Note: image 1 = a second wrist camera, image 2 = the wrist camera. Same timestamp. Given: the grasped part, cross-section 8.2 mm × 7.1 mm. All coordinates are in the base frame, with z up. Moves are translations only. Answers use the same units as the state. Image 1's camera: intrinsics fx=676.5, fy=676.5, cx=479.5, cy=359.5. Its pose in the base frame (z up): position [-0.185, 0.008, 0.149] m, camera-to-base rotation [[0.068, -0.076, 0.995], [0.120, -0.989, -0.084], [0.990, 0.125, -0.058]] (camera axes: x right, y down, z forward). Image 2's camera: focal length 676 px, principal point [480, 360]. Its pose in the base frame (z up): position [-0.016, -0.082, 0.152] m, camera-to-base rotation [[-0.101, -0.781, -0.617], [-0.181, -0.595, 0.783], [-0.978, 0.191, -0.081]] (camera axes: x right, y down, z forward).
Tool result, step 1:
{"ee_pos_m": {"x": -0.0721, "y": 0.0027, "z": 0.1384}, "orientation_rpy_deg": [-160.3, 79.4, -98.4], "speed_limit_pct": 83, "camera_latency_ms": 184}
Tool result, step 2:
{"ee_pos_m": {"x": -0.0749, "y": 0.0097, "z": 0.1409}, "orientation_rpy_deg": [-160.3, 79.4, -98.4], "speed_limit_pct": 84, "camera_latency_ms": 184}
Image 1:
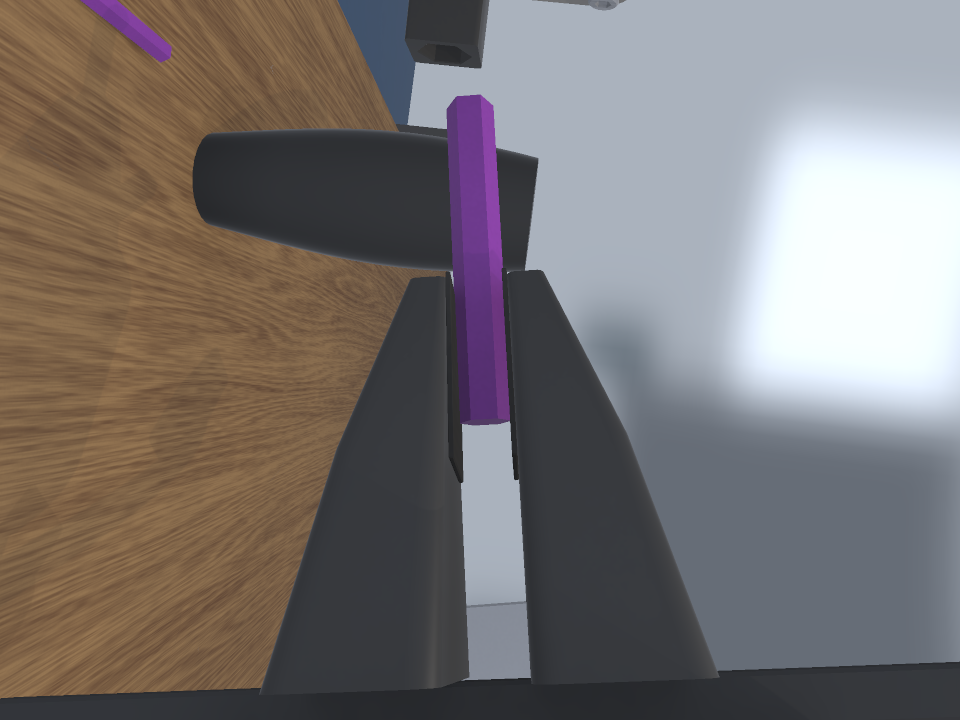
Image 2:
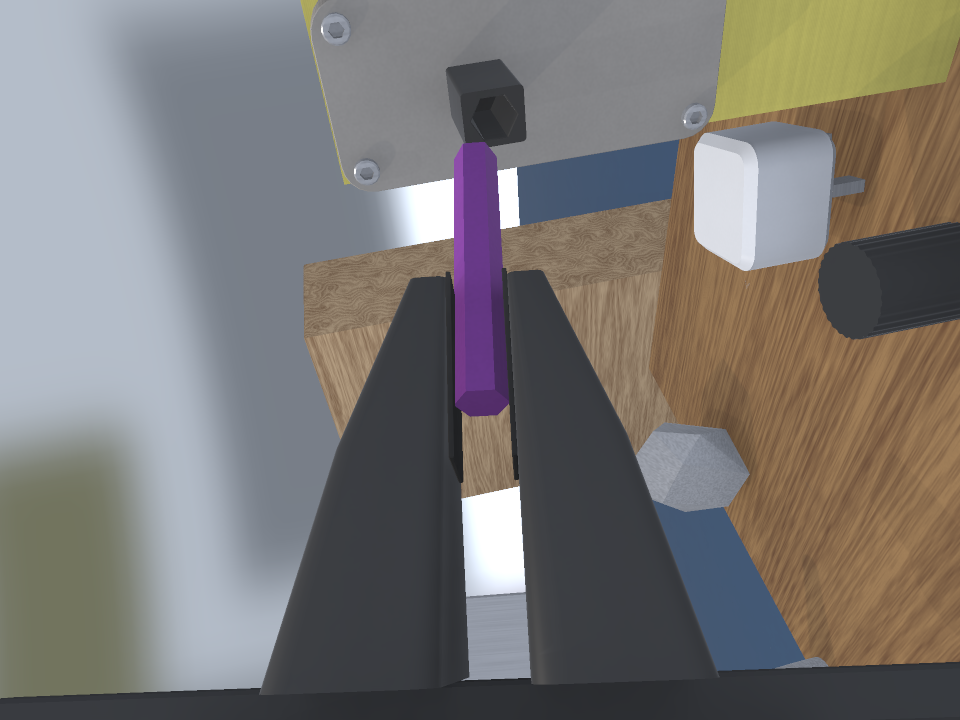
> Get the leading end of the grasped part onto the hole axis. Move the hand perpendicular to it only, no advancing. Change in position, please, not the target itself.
{"x": 0.0036, "y": 0.0000, "z": -0.0060}

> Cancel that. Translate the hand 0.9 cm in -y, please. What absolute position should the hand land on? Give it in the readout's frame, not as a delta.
{"x": -0.0749, "y": 0.0007, "z": 0.1409}

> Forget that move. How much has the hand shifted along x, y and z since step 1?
{"x": -0.0028, "y": 0.0070, "z": 0.0025}

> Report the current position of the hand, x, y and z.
{"x": -0.0749, "y": 0.0097, "z": 0.1409}
